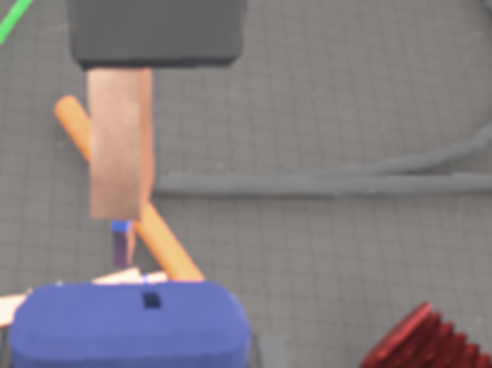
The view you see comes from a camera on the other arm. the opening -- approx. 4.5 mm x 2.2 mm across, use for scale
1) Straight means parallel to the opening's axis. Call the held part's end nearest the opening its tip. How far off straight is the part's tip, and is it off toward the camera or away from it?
16°, away from the camera
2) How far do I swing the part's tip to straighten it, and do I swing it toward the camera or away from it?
16°, toward the camera
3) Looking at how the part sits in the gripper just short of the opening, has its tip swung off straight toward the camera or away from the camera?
Its tip has swung 16° away from the camera.
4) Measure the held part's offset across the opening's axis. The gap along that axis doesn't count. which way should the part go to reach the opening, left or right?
right
